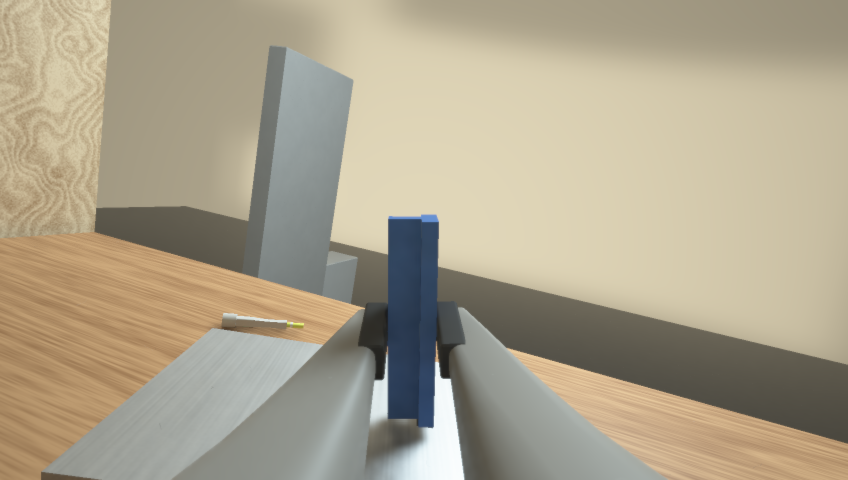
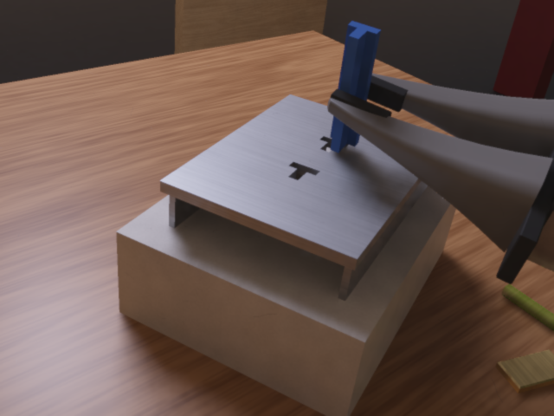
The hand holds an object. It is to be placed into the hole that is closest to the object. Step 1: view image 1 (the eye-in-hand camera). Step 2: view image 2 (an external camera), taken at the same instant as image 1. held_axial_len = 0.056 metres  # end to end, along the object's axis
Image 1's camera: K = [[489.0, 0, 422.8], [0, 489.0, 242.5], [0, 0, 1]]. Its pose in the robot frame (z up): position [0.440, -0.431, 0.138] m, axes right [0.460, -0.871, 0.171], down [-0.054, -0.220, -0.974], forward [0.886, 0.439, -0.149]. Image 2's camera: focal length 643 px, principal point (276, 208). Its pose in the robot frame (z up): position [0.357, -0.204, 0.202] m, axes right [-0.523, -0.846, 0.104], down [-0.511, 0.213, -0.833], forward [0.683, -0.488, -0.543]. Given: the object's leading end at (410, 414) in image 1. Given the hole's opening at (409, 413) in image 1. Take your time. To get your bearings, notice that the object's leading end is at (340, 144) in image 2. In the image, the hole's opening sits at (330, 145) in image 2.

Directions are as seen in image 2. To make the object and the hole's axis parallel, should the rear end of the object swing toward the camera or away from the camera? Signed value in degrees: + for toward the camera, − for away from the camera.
-9
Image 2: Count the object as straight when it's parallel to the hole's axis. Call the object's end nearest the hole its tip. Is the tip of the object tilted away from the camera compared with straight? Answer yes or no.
yes
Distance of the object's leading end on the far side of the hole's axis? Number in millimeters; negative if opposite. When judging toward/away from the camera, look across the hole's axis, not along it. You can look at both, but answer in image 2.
-2
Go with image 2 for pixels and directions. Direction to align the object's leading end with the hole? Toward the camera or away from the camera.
Away
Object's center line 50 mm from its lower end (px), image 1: (412, 241)
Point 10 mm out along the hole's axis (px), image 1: (415, 381)
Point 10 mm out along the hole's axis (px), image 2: (333, 125)
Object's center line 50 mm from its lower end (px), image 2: (357, 45)
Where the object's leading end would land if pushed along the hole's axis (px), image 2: (339, 148)
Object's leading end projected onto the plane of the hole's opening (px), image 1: (409, 421)
